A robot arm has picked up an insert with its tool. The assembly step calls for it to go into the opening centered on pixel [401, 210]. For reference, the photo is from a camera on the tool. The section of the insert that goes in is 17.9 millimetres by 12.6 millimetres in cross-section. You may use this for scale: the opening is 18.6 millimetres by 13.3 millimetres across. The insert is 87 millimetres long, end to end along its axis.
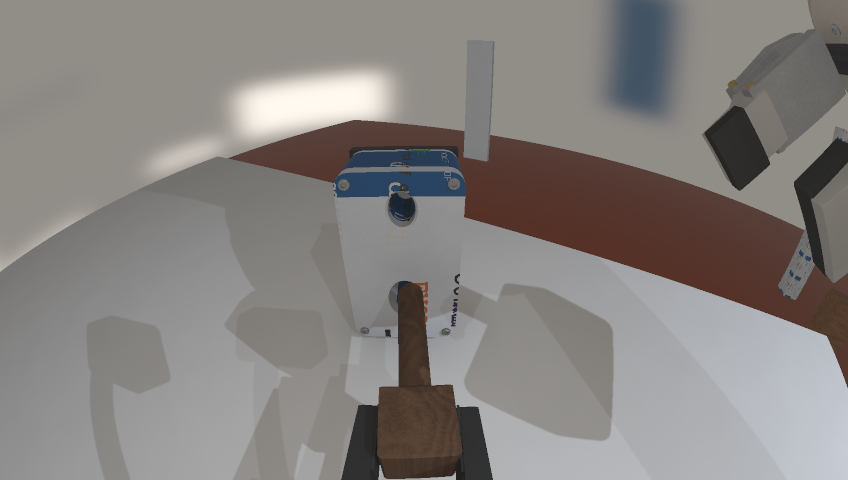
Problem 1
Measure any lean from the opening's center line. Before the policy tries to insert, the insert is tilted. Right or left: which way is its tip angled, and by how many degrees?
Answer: Left, 3.6 degrees
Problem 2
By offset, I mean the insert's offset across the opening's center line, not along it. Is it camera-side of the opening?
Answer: No.
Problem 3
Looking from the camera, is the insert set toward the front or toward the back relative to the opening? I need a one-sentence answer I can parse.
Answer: It is set toward the back.
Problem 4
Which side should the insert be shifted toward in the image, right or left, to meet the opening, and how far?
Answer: Left, 8 mm
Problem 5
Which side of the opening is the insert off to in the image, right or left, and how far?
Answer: Right, 8 mm
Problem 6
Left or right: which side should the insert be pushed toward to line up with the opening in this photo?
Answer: left
